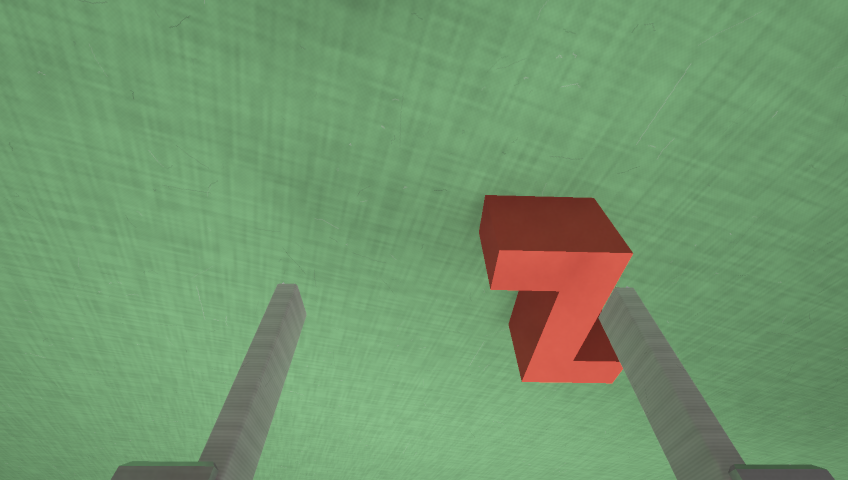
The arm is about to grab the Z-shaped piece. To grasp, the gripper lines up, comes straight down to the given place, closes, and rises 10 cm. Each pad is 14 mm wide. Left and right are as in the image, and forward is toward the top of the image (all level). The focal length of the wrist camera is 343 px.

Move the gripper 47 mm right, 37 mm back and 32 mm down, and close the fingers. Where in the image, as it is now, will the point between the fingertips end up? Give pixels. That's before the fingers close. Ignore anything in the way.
[554, 299]

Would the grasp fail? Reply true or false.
false

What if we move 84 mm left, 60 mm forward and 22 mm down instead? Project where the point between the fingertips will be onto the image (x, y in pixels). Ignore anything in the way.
[82, 42]

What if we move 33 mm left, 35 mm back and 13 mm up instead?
[346, 403]

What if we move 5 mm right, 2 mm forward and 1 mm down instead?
[473, 292]
